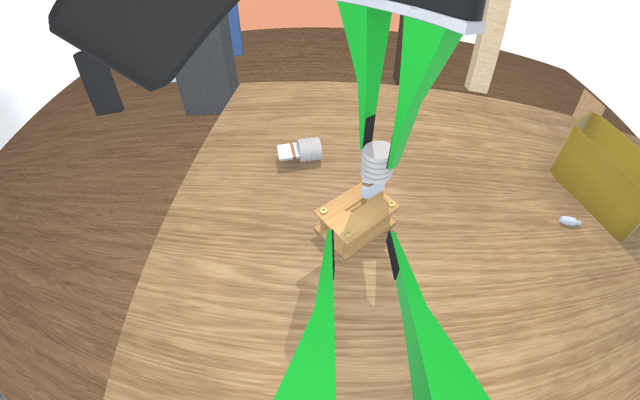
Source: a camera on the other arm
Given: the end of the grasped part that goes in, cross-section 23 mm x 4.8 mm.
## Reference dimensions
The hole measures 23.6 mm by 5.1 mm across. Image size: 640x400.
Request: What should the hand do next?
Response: Swing the grasped part's top 2° right, pivoting on its leading end. Turn it 2° counterclockwise, as seen from its top. Move the grasped part 10.3 mm left and 12.2 mm towards the camera. Then slide it straight in.
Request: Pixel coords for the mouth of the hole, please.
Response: (358, 204)
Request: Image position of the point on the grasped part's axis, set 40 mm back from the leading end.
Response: (379, 150)
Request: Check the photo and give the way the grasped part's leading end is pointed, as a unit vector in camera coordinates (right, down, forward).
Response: [0.04, 0.69, 0.72]
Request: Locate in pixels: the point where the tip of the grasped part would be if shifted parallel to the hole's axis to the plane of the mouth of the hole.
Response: (373, 195)
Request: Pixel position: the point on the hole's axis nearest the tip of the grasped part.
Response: (358, 202)
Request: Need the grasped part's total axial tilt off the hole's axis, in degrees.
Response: 2°
